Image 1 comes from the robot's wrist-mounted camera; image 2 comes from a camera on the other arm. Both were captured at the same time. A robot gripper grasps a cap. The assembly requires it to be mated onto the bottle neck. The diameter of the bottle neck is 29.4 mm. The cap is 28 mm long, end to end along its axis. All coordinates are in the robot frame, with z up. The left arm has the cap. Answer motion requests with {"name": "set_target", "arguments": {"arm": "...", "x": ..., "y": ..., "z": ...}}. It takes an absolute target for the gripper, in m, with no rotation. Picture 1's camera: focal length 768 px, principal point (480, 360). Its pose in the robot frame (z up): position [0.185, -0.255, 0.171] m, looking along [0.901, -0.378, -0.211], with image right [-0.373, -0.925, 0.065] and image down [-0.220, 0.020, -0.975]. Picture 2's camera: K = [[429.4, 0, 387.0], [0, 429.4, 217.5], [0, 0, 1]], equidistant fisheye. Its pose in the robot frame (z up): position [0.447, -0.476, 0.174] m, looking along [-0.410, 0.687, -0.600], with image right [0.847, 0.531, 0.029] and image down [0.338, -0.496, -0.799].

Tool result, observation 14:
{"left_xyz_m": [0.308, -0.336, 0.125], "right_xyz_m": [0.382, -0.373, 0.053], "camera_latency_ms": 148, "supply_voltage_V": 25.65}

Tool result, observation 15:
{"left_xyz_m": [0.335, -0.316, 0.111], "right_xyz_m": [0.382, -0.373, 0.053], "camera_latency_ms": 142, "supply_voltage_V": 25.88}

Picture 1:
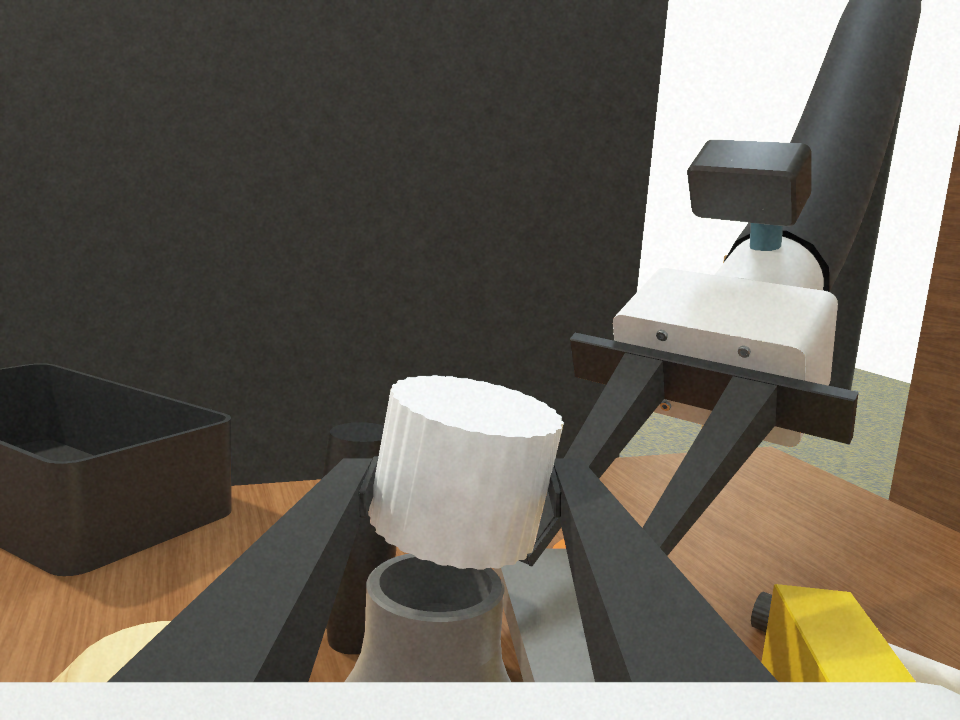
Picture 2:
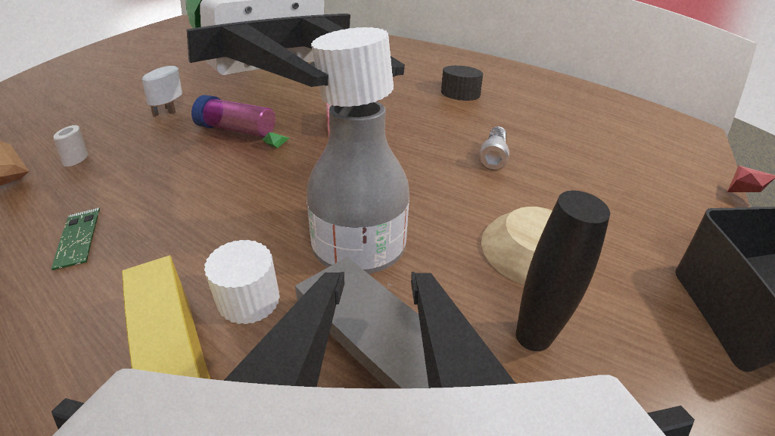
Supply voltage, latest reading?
25.88 V

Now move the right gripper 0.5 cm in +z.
{"name": "set_target", "arguments": {"arm": "right", "x": 0.382, "y": -0.373, "z": 0.058}}
